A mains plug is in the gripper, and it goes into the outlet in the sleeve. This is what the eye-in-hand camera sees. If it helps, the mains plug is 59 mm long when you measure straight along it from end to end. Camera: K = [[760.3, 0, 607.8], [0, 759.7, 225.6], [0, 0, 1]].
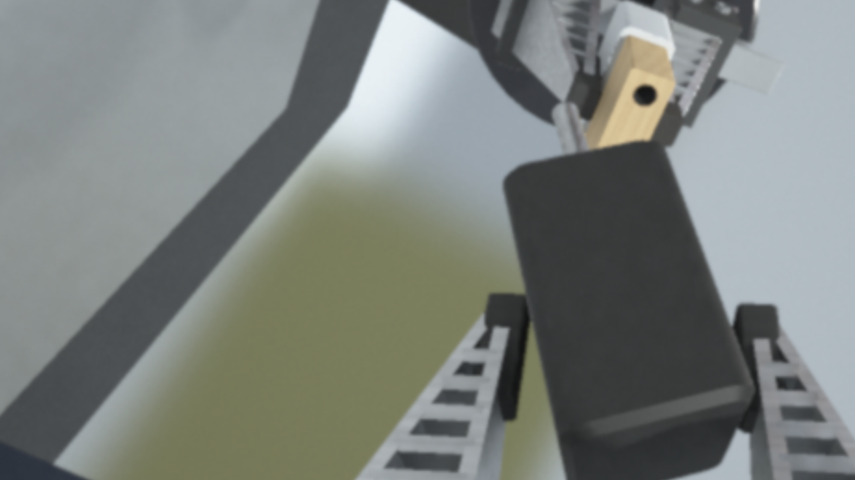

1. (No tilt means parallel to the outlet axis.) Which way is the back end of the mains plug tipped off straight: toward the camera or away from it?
The back end is tipped away from the camera.
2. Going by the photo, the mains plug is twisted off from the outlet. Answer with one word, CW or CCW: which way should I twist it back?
CW
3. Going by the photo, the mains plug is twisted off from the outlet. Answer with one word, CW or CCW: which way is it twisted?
CCW
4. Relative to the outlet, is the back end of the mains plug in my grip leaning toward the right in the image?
Yes
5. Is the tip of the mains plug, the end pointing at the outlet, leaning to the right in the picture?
No
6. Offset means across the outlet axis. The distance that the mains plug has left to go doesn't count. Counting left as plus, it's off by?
11 mm
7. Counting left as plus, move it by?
-11 mm
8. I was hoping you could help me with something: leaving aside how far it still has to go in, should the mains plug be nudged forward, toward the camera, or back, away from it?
back
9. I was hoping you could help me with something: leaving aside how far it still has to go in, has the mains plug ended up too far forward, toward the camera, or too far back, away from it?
forward
